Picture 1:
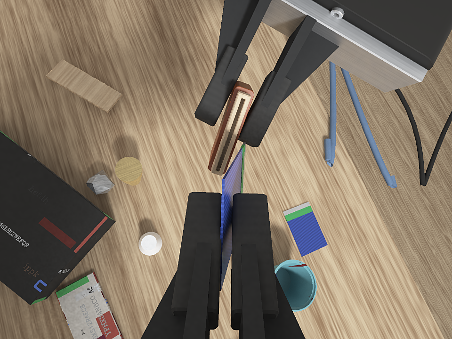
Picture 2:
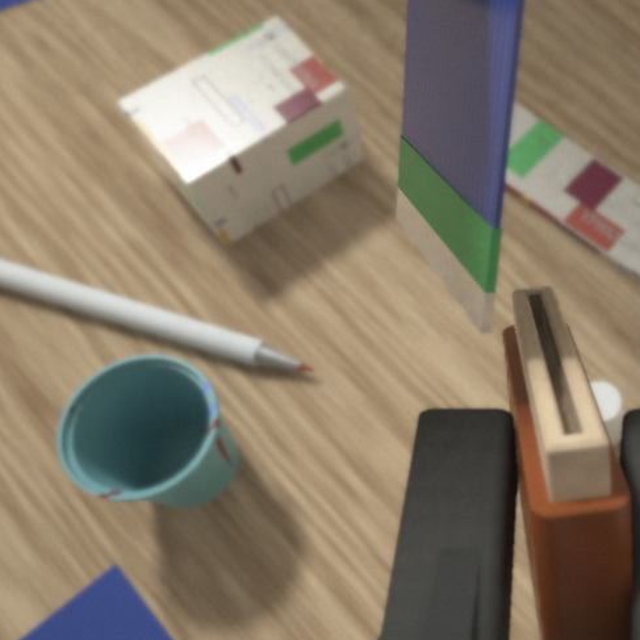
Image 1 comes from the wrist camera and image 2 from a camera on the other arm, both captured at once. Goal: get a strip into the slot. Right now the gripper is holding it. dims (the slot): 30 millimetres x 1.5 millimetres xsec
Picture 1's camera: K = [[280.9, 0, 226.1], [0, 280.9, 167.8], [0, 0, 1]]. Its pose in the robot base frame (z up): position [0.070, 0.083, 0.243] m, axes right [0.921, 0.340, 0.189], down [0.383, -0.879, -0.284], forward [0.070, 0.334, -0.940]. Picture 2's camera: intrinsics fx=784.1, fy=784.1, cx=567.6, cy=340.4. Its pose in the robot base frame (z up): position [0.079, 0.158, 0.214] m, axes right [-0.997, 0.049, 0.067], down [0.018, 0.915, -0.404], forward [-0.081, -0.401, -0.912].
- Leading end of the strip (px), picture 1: (242, 180)
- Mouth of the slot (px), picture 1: (229, 136)
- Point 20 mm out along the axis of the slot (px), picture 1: (229, 155)
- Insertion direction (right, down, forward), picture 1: [0.02, -0.39, 0.92]
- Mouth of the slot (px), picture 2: (550, 349)
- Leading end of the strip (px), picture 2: (437, 267)
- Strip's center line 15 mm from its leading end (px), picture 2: (447, 124)
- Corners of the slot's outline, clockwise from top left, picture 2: (527, 292), (540, 291), (583, 431), (565, 433)
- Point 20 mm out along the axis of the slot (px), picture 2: (535, 131)
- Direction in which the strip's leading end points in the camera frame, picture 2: [-0.14, 0.88, 0.46]
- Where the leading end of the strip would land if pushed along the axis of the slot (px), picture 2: (442, 306)
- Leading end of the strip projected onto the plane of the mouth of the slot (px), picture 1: (242, 175)
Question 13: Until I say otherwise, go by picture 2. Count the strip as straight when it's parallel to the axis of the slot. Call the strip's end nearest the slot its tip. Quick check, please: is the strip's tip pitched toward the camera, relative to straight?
No
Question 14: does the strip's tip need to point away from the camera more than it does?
no
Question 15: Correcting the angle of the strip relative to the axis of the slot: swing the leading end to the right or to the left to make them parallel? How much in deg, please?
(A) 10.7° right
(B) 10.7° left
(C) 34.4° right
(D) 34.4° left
A
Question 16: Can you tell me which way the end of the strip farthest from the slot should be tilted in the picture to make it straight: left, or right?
Left
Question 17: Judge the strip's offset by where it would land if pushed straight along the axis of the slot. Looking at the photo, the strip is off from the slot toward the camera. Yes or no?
No
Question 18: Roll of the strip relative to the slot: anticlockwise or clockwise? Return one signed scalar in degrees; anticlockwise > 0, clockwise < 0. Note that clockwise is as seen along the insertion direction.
17.6
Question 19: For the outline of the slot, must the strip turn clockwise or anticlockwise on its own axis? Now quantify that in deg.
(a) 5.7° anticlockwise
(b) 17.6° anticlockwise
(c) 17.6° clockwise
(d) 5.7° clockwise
c
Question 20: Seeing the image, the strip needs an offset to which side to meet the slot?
The right
